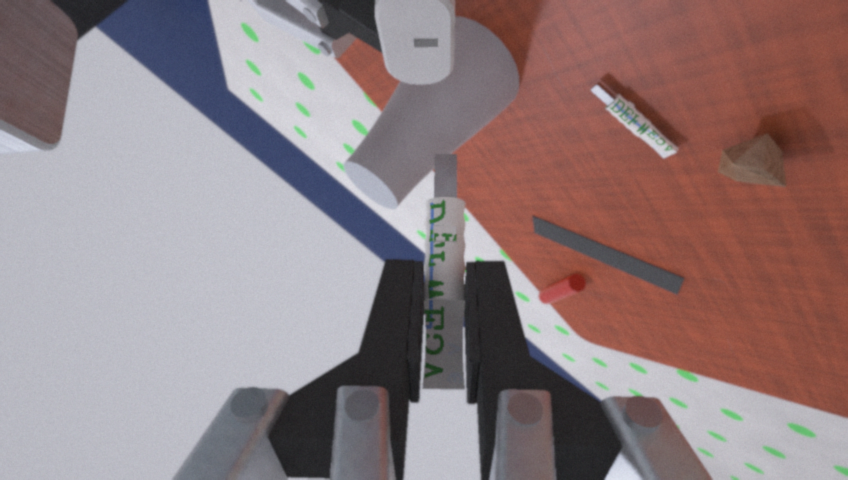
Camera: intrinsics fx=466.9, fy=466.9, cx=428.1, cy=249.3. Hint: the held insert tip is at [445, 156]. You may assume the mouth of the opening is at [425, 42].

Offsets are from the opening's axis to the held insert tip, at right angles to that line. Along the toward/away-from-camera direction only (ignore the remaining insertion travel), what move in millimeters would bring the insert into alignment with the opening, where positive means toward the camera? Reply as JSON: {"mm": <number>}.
{"mm": 2.3}
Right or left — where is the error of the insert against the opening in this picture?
Right
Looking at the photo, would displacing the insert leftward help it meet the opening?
Yes
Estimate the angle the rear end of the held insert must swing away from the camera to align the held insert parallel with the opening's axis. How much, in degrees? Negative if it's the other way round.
0.0
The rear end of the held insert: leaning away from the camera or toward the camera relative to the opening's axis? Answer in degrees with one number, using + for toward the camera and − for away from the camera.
0.0
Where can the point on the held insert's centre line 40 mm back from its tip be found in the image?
[443, 352]
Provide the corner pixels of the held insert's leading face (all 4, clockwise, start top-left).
[434, 153], [457, 153], [456, 158], [434, 158]
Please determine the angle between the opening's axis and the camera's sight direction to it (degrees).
52.6°
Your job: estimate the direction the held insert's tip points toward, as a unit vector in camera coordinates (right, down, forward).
[0.02, -0.97, 0.23]
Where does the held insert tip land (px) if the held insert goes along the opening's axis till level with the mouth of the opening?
[446, 50]
